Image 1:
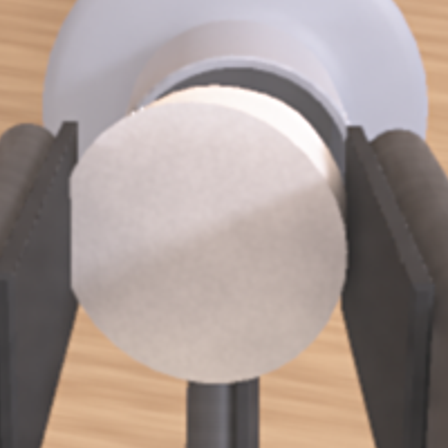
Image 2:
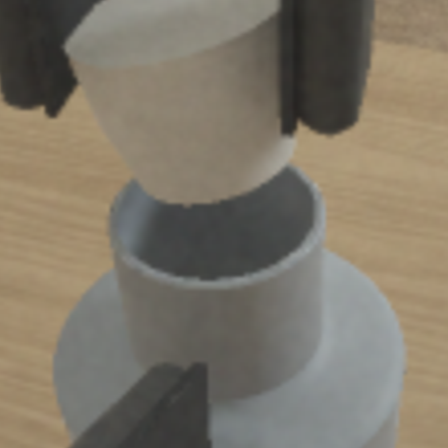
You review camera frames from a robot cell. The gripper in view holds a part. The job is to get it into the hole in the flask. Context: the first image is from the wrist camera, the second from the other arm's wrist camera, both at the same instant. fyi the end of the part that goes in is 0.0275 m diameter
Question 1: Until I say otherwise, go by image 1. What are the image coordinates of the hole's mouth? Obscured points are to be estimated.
[236, 176]
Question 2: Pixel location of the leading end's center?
[238, 181]
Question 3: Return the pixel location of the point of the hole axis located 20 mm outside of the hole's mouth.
[240, 236]
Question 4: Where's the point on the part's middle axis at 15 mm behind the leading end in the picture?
[212, 221]
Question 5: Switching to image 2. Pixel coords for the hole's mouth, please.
[215, 210]
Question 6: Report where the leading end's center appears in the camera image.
[216, 156]
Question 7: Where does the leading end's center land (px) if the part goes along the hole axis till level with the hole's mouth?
[219, 200]
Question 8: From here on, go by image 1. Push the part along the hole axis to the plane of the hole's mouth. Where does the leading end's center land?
[237, 160]
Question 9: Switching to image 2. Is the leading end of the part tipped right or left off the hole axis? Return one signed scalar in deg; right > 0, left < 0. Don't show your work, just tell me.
10
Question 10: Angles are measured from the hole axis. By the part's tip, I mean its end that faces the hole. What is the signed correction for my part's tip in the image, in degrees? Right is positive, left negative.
-10°
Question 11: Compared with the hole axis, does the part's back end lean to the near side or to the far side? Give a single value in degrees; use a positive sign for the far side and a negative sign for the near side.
5
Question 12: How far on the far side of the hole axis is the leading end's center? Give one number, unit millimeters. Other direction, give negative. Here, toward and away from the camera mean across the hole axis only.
2.0
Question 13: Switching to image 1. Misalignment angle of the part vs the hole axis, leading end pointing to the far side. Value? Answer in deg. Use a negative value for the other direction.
3
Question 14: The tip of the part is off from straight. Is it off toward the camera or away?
away
